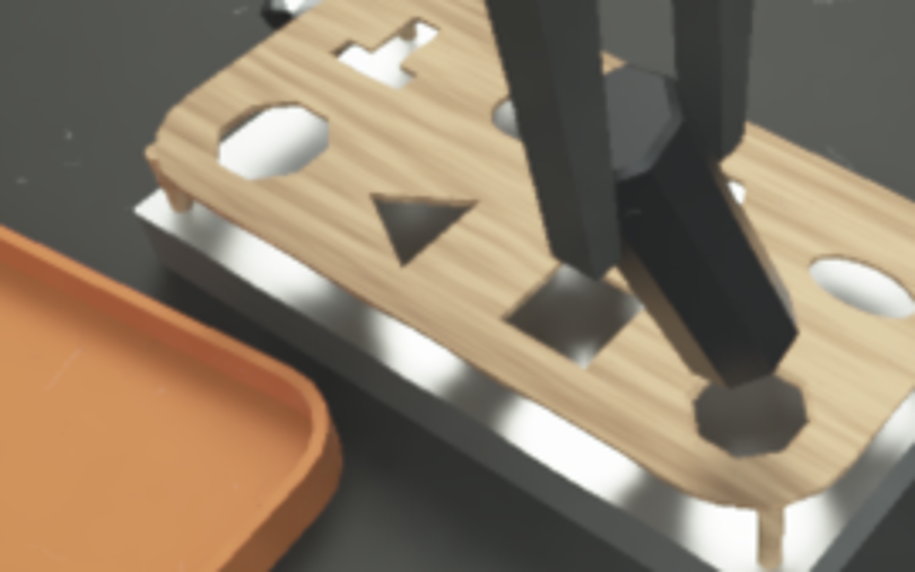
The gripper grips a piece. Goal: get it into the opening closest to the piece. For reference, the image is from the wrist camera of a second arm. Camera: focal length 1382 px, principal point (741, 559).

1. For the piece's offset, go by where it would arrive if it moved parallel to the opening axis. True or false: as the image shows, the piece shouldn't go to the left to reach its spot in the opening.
True

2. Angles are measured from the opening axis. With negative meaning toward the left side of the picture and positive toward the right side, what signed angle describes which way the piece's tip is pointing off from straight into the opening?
+19°

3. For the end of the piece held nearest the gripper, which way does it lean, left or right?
left

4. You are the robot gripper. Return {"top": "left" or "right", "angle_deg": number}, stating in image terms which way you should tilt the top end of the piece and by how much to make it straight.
{"top": "right", "angle_deg": 19}

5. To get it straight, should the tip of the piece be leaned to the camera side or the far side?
Lean it 9° to the camera side.

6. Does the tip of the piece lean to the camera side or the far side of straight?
It leans to the far side, by 9°.

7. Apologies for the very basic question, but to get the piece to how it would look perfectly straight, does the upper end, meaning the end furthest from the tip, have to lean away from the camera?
Yes
